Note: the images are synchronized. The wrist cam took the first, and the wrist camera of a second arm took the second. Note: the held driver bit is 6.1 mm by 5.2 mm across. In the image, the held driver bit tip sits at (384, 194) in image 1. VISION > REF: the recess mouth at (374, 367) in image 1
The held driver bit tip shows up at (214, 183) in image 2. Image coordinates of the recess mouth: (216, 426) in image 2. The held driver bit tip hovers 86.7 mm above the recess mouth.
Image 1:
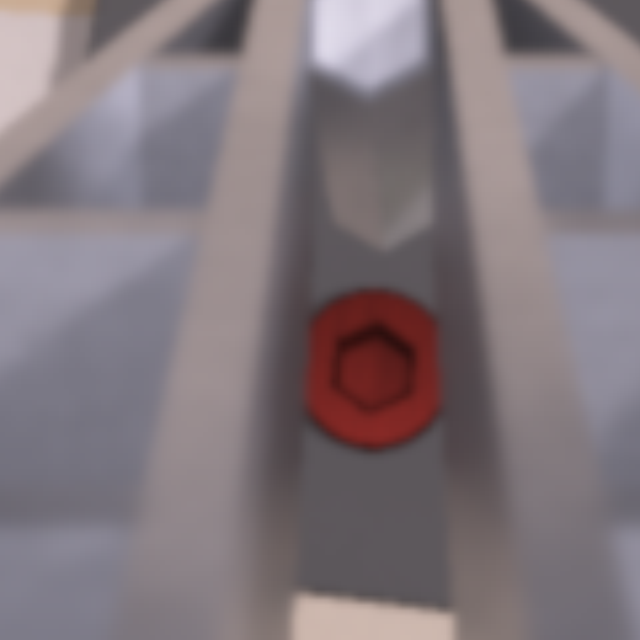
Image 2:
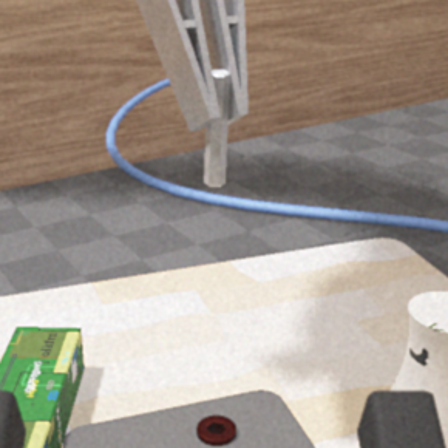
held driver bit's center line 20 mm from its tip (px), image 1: (375, 101)
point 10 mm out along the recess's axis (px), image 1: (374, 352)
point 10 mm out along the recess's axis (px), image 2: (216, 402)
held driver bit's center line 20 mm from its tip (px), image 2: (217, 116)
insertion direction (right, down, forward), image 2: [0.01, 0.90, 0.43]
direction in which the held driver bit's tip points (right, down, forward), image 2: [-0.02, 0.90, 0.44]
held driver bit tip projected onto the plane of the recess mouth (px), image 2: (213, 424)
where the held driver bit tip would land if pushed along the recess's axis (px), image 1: (380, 384)
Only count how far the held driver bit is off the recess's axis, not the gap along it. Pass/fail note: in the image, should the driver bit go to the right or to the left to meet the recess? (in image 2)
To the right
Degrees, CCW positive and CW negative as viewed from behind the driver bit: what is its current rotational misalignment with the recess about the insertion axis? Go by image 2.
6.8°
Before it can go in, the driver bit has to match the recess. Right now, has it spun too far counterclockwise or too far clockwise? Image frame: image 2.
counterclockwise
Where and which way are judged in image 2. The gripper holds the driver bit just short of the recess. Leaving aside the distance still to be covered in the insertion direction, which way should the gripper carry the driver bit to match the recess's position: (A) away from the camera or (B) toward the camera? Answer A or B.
B
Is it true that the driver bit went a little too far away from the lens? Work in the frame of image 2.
Yes
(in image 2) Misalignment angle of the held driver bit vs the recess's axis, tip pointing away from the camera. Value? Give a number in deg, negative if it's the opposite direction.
+0.8
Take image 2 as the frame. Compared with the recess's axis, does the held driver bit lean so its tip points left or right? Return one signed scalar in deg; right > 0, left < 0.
-1.9
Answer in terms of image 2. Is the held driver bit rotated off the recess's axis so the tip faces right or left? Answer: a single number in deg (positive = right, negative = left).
-1.9
